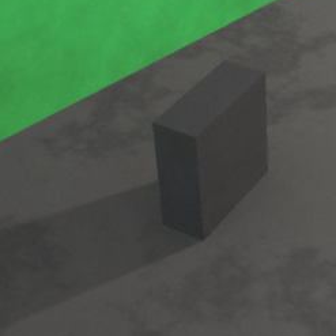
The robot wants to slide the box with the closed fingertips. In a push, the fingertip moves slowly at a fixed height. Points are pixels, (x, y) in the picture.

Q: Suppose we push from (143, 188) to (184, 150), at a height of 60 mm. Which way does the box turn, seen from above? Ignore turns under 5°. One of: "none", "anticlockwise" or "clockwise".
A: none
